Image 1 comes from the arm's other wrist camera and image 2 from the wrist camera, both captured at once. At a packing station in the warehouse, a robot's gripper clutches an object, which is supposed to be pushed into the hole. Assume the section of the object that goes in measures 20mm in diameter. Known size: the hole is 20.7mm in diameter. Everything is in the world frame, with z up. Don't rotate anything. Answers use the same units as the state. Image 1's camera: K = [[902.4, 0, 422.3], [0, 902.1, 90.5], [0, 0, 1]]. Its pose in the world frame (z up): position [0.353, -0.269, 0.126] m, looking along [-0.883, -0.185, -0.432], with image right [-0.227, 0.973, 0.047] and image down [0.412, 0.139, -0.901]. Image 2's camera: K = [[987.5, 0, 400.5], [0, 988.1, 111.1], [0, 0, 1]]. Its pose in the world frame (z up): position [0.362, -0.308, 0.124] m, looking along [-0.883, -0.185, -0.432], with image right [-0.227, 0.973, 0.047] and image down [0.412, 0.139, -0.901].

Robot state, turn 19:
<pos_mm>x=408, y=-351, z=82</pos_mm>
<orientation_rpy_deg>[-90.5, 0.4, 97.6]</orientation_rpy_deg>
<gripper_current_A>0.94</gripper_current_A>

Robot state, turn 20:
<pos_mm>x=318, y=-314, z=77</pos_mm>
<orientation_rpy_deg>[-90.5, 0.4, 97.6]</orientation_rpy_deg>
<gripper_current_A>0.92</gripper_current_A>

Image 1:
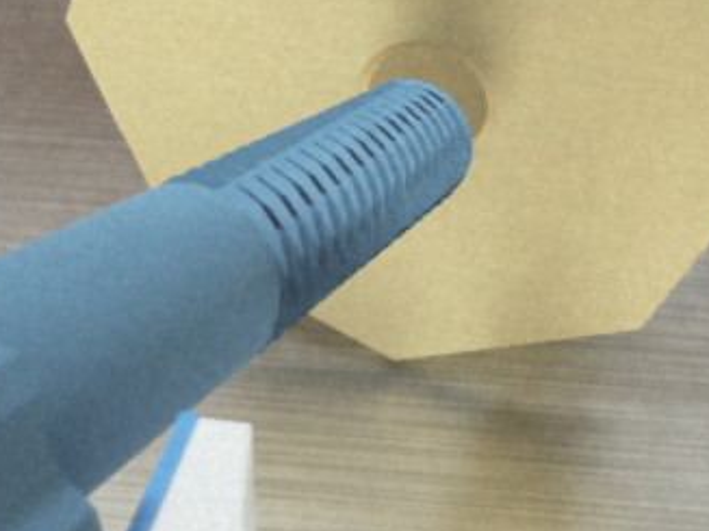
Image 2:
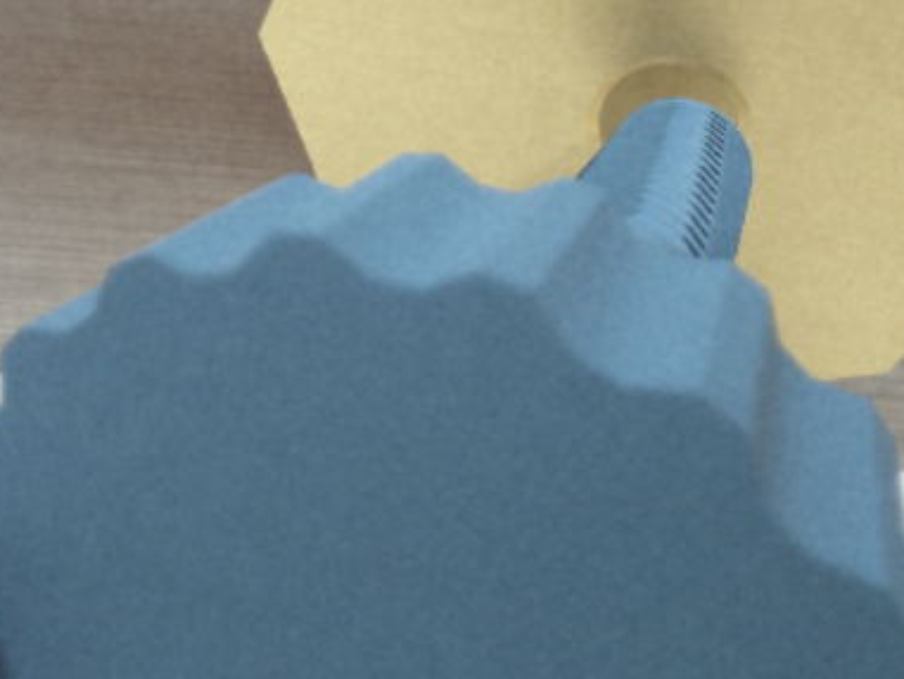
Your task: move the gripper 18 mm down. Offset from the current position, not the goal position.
x=0, y=0, z=-18
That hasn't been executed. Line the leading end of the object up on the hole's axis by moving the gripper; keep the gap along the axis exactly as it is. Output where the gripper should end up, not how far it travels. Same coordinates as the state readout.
x=318, y=-315, z=76
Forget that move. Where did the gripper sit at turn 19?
x=408, y=-351, z=82
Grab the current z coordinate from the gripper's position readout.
77 mm
